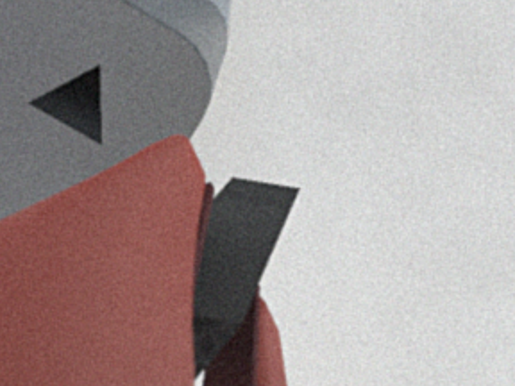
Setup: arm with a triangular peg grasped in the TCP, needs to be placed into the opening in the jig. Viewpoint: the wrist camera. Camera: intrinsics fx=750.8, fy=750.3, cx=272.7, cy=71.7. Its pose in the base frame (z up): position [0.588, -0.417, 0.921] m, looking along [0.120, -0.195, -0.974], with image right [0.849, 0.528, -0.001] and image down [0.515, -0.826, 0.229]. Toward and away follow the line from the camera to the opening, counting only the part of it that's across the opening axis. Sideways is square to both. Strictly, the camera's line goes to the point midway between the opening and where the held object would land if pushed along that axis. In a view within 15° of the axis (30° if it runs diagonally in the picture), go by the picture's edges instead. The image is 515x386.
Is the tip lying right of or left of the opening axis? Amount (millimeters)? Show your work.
Tip at (264, 201), opening at (76, 104)
Gap along the axis ≈ 2.4 mm
Pushed straight in, it lands at (264, 194)
Its miss has a component of 207.7 px right
Scale that way ≈ 7.46 px/mm
Offset = 207.7 / 7.46 = 27.8 mm
So: right, 27.8 mm
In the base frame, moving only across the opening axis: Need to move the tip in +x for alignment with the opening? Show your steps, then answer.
Move right ≈ -27.9 mm, along [0.99, 0.16, 0.00]
Move away from the camera ≈ -2.2 mm, along [0.16, -0.99, 0.00]
x: -27.9 × 0.99 + -2.2 × 0.16 = -28.0 mm
So: no
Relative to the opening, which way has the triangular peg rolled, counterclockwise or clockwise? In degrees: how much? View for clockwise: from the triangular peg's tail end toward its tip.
clockwise, 35 deg
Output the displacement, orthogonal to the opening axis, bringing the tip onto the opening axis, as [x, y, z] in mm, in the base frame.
[-27.8, -2.4, 0.0]
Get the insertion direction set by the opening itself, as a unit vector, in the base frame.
[0.00, 0.00, -1.00]
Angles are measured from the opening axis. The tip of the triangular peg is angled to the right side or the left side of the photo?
It is angled to the right side.
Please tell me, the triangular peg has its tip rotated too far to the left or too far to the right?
Too far to the right.
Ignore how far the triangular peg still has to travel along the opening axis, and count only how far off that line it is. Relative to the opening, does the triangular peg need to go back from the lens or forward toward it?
Forward toward the lens, 2.2 mm.
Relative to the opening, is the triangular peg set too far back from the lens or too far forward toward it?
Too far back from the lens, 2.2 mm.
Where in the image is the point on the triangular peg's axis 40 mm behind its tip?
(193, 318)
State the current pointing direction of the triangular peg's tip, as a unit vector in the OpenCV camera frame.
[0.13, -0.07, 0.99]
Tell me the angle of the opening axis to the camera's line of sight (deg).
21 deg
